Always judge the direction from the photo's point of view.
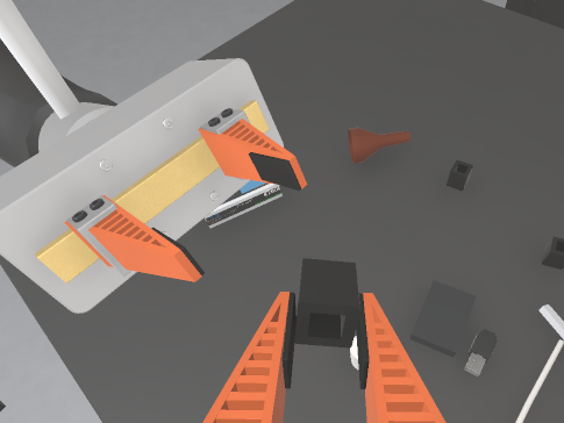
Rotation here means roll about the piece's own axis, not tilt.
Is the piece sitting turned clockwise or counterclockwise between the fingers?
Clockwise
